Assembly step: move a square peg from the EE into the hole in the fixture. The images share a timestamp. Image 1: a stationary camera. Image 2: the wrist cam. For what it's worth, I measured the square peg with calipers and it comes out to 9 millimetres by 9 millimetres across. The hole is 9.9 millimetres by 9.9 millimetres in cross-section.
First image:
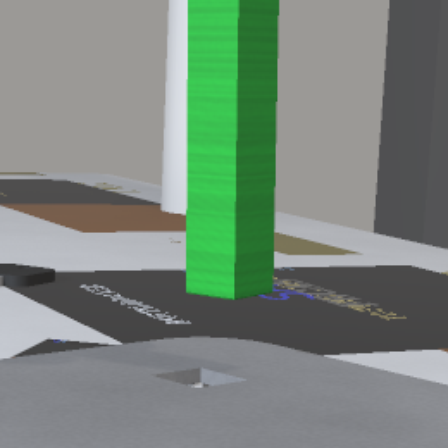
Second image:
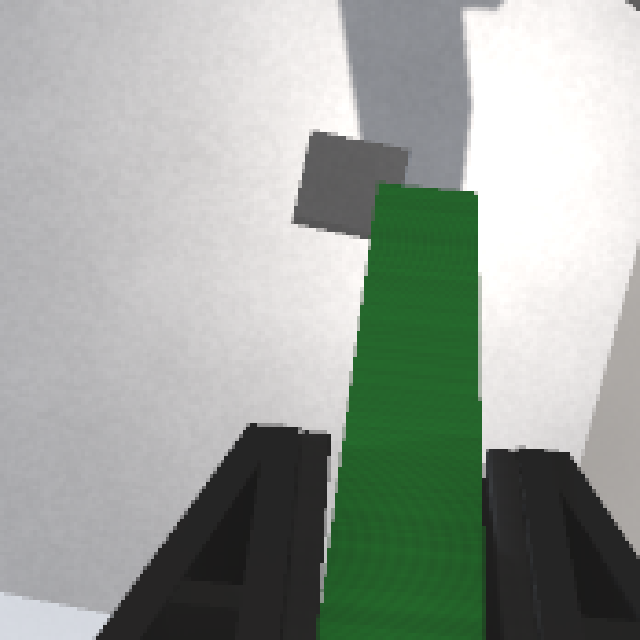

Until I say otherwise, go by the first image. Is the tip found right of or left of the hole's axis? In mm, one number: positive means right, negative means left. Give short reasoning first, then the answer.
Tip at (229, 293), hole at (199, 377)
Gap along the axis ≈ 11.5 mm
Pushed straight in, it lands at (225, 370)
Its miss has a component of 26.2 px right
Scale that way ≈ 6.91 px/mm
Offset = 26.2 / 6.91 = 3.8 mm
Answer: 3.8

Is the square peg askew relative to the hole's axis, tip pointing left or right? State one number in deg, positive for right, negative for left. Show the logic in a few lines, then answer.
Tip at (229, 293)
30 mm back along its center line: (232, 82)
If it were straight, that would be at (239, 82)
The difference has a component of 7.5 px left
At about 7.11 px/mm, that's 7.5 / 7.11 = 1.1 mm
Its back end leans asin(1.1 / 30) = 2° that way, so its tip points right
Answer: 2

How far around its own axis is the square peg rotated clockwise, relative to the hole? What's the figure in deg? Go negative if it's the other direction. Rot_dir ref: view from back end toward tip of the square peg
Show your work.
Across its tip, its midline runs from (206, 289) to (254, 296)
Matched to the hole, that would run from (208, 289) to (251, 297)
So it's rolled about 7° counterclockwise
Answer: -7

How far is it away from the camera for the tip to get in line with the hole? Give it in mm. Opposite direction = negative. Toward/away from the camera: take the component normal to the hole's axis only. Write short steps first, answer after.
The first image: tip at (229, 293), hole at (199, 377)
The second image: tip at (422, 233), hole at (351, 187)
Let g be the gap along the axis, d the offset away from the first image's camera, and s the offset to the right in the first image
s ≈ 3.8 mm
In the first image it looks 12.4 mm out along the axis: 0.98 g + 0.21 d = 12.4
In the second image it looks 6.8 mm across the axis (right is positive): 0.77 d + 0.63 s = 6.8
Solving: g = 11.4 mm, d = 5.7 mm
Answer: -5.7

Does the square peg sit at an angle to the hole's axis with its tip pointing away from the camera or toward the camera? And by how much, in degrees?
0°
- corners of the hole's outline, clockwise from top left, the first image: (150, 375), (201, 367), (248, 380), (197, 388)
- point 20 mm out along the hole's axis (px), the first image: (205, 238)
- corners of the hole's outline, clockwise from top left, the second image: (311, 129), (412, 150), (391, 244), (291, 223)
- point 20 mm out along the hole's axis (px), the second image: (343, 270)
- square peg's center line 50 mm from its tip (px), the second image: (405, 507)
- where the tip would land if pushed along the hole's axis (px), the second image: (422, 187)
